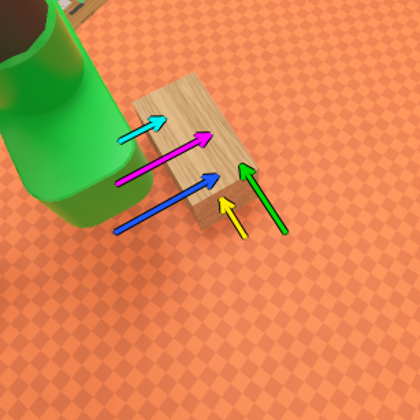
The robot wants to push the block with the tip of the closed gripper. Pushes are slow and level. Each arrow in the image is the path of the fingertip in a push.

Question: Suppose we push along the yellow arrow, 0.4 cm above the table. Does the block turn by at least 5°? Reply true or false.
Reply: false
